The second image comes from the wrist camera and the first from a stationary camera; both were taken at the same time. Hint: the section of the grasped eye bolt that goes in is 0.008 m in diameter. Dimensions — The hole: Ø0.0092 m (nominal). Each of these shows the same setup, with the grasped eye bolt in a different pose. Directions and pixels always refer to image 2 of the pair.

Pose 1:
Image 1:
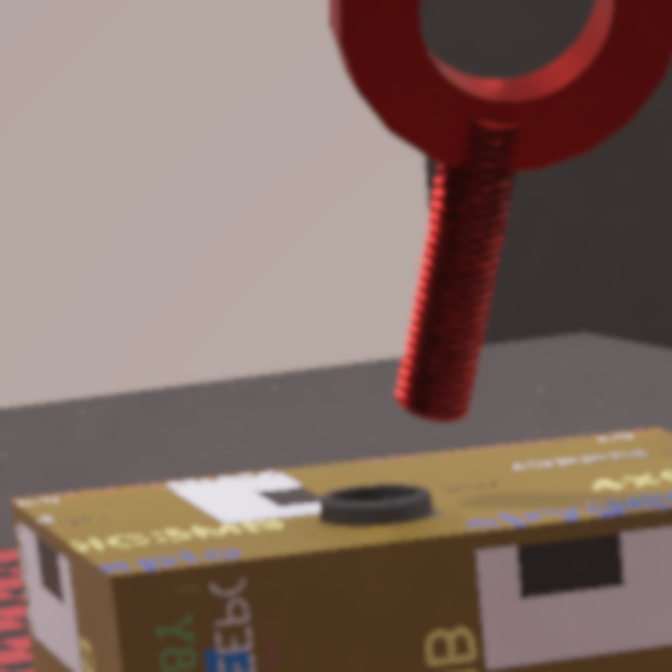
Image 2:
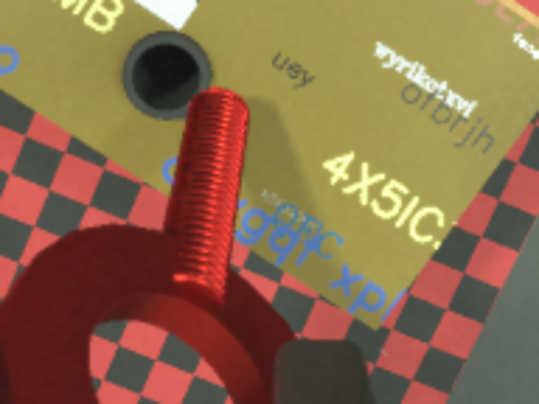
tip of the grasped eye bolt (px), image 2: (219, 111)
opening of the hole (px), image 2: (166, 77)

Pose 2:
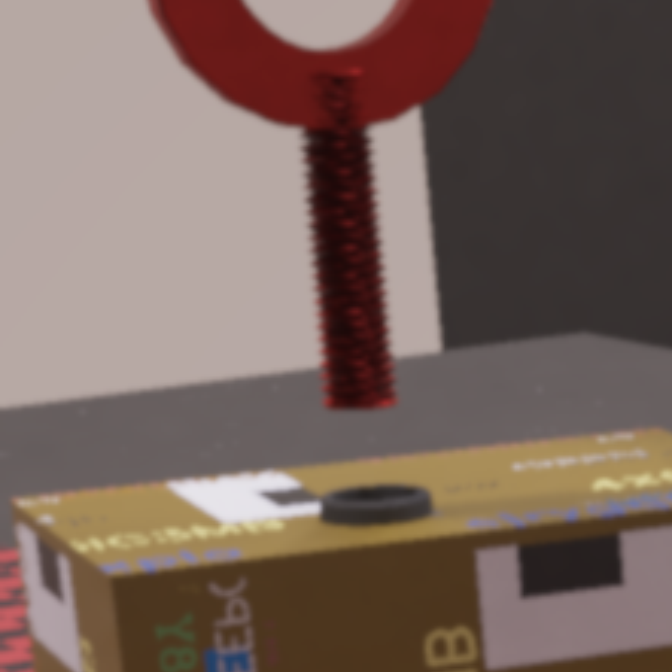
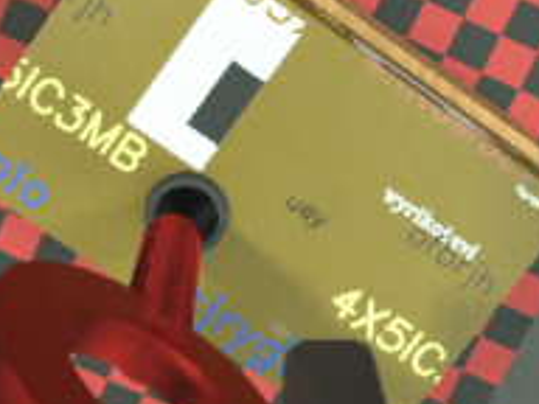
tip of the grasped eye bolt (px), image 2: (171, 242)
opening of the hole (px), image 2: (186, 217)

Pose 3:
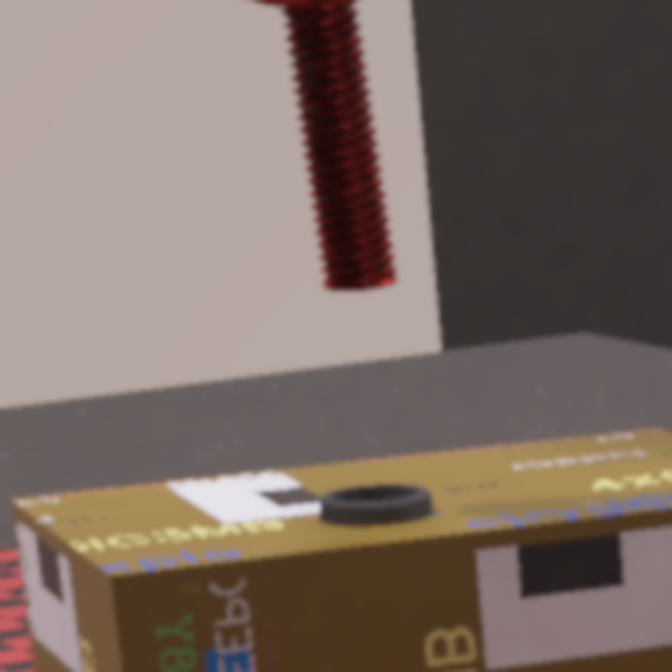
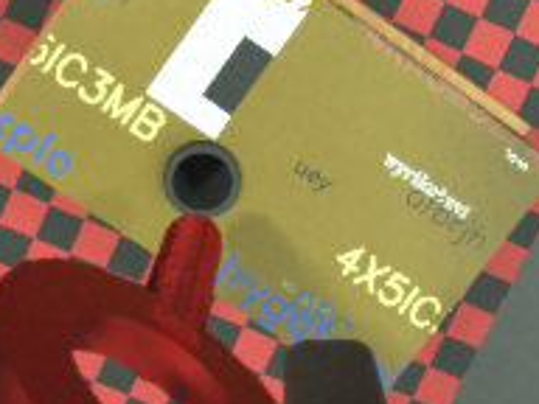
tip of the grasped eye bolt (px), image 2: (193, 240)
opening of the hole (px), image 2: (202, 181)
